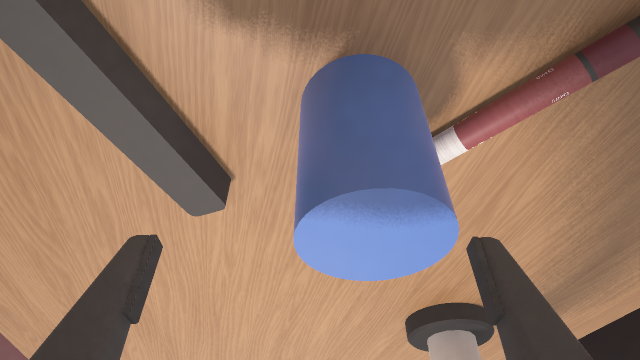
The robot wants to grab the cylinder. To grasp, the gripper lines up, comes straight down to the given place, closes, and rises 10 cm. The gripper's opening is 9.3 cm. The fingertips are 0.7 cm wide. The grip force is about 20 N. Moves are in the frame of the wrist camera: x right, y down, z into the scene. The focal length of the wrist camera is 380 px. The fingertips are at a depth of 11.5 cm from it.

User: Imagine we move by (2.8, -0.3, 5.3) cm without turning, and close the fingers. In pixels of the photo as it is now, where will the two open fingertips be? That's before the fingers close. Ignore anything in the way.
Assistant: (274, 214) and (483, 216)

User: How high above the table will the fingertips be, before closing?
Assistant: 6.6 cm

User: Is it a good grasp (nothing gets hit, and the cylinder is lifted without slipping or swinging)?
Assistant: Yes

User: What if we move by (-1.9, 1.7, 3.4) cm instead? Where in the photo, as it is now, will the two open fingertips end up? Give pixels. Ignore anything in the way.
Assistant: (149, 270) and (386, 272)
